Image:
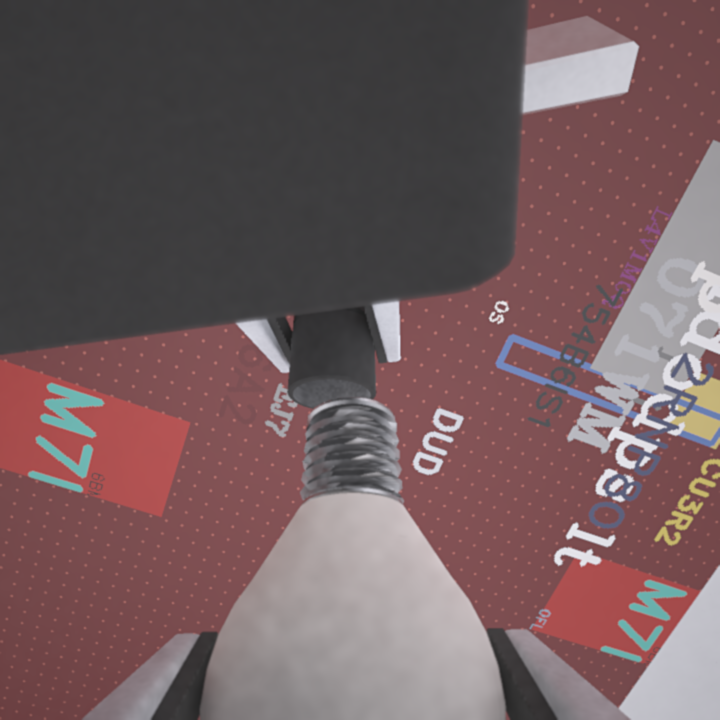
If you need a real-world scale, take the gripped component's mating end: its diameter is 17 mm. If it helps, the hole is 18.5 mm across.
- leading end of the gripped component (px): (351, 419)
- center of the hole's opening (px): (331, 395)
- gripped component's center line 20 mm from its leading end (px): (352, 533)
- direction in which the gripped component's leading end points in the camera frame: [-0.01, -0.76, 0.65]
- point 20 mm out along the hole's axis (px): (329, 482)
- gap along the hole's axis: 12 mm
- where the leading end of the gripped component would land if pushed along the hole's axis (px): (351, 361)
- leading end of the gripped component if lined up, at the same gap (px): (330, 446)
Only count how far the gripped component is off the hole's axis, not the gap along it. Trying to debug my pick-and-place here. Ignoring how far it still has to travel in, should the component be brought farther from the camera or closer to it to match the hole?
Farther
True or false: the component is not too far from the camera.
True
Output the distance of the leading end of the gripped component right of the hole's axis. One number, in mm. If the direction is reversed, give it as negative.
4
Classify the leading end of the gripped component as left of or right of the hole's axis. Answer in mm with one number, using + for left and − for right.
-4
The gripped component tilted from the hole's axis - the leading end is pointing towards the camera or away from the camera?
away
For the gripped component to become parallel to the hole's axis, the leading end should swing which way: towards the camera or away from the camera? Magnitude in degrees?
11 deg towards
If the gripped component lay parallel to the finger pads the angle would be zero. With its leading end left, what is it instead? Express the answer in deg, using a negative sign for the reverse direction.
0
